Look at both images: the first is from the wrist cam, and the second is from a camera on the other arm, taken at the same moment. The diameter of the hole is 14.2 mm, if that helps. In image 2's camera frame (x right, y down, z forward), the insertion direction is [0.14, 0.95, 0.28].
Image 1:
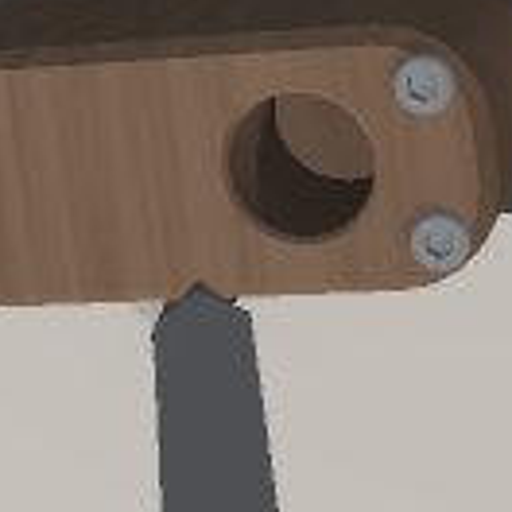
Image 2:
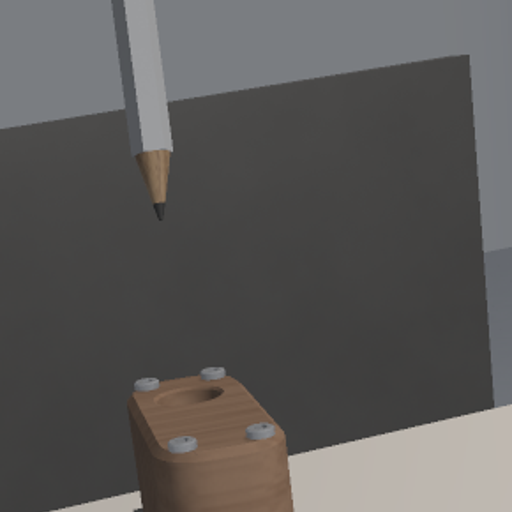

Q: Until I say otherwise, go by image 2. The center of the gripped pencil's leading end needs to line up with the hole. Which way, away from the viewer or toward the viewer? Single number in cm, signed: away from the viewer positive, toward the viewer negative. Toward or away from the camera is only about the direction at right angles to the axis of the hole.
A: -0.01
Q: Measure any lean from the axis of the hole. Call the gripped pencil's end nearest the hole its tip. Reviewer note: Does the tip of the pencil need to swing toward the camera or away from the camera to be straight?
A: The tip needs to swing 16° away from the camera.
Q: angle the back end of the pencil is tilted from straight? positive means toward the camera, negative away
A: -16°
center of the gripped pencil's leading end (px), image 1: (199, 285)
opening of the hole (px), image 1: (300, 166)
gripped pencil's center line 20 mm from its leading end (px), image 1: (207, 372)
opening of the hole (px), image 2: (188, 395)
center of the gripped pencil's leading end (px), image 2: (161, 220)
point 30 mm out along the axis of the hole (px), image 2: (170, 258)
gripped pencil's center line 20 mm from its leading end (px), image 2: (148, 125)
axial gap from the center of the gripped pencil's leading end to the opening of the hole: 3.83 cm
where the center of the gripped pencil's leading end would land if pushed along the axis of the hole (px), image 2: (184, 395)
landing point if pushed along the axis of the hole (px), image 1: (301, 158)
